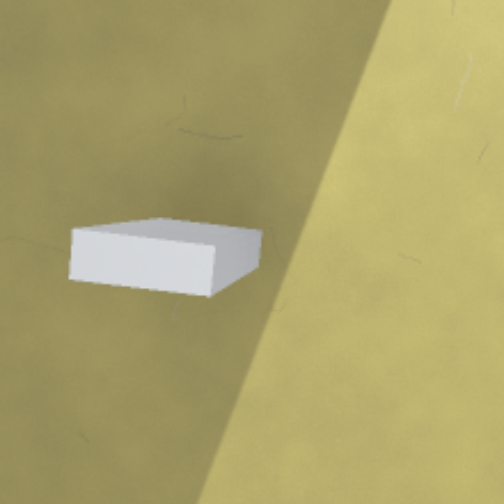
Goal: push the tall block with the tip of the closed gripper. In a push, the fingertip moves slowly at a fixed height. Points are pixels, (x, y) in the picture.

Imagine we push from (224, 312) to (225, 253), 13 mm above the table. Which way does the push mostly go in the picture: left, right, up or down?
up

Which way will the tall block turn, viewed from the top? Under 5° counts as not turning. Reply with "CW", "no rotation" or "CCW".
CCW
